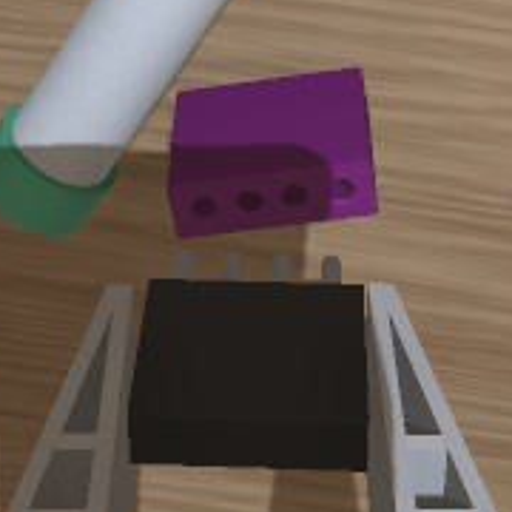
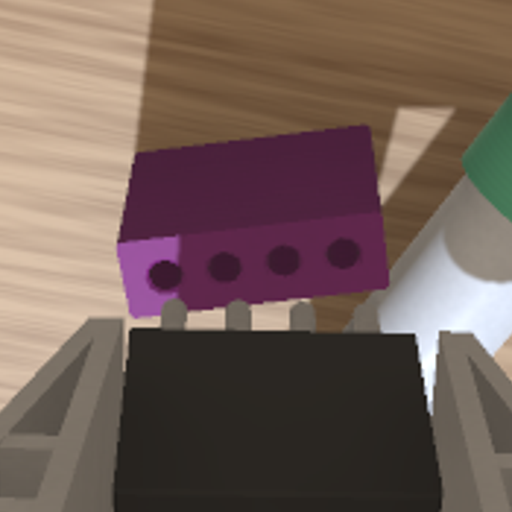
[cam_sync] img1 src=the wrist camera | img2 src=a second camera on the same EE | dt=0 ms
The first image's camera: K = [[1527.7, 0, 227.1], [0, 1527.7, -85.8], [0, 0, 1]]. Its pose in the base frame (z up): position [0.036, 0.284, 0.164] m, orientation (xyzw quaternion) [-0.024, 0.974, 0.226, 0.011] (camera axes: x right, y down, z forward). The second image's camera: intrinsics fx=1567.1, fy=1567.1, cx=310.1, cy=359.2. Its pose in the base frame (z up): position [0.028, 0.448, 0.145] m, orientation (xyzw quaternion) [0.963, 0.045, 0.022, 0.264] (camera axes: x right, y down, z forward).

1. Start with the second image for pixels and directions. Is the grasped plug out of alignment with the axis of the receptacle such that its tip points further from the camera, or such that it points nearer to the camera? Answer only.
Nearer
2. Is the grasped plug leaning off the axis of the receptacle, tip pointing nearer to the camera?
Yes
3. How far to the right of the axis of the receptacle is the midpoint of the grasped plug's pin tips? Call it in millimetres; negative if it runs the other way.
1.4
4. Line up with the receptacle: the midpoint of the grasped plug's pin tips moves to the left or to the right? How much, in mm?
1.4 mm left
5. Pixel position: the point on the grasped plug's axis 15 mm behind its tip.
(274, 422)
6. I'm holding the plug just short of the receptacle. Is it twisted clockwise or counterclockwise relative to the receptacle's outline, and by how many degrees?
Clockwise, 10 degrees.
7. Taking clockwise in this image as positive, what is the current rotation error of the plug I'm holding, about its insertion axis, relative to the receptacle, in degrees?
+10°
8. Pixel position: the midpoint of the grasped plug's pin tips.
(270, 311)
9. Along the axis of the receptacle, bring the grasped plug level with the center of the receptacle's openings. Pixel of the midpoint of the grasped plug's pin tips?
(270, 257)
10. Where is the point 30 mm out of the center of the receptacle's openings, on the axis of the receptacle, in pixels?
(248, 467)
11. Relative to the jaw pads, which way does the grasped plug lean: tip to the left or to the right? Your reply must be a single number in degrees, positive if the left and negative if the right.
3
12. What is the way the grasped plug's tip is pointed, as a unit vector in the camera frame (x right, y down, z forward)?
[-0.04, -0.55, 0.83]
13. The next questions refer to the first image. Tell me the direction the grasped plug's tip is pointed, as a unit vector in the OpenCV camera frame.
[0.05, -0.39, 0.92]
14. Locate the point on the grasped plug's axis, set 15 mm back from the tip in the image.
(252, 355)
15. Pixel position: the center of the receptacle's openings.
(272, 200)
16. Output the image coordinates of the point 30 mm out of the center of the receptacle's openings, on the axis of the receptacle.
(270, 397)
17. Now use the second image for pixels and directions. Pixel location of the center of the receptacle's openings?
(254, 266)
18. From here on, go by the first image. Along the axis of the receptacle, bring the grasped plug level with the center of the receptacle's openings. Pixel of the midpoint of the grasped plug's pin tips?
(259, 206)
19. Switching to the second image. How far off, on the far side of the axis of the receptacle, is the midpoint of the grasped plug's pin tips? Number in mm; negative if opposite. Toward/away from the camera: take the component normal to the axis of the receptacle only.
-0.8
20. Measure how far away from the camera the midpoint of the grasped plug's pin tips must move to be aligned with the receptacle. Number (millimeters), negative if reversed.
0.8
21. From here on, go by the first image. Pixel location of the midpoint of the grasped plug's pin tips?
(258, 261)
